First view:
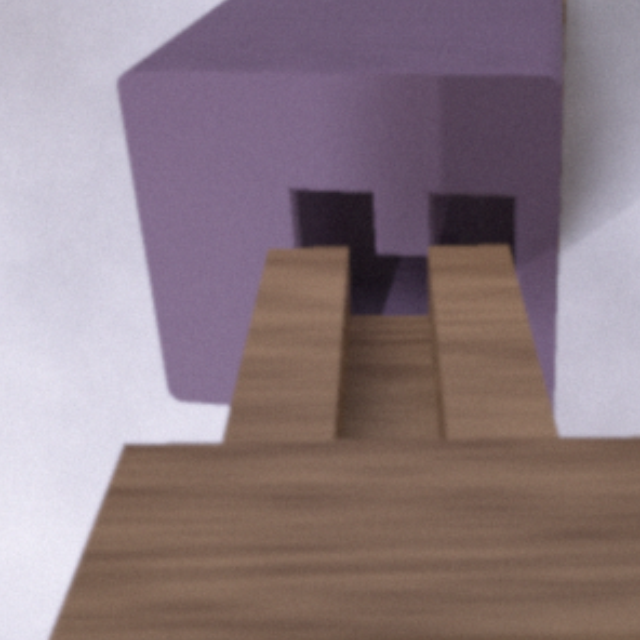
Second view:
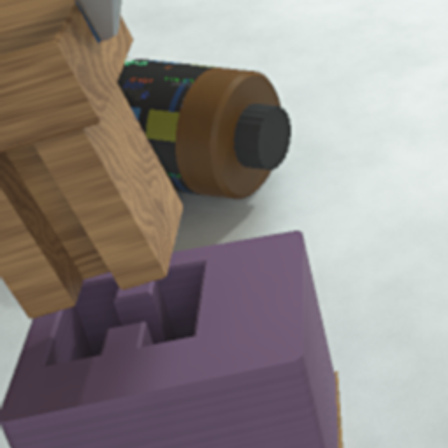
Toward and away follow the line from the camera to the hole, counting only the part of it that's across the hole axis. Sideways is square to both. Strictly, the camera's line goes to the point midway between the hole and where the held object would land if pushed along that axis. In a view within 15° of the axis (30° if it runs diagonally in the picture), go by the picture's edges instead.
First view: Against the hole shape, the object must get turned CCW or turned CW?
CCW

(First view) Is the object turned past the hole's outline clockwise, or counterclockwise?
clockwise

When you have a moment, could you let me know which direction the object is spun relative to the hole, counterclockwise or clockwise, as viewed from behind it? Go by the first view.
Clockwise

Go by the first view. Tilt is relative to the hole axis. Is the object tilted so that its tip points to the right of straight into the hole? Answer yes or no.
no

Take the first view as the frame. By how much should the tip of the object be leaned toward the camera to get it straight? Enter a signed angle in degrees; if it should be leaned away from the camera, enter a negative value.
3°

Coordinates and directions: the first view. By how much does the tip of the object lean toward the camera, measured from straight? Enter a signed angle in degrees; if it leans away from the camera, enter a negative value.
-3°

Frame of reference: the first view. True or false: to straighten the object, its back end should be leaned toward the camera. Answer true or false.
false

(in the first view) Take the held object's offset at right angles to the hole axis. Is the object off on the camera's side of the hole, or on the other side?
the camera's side
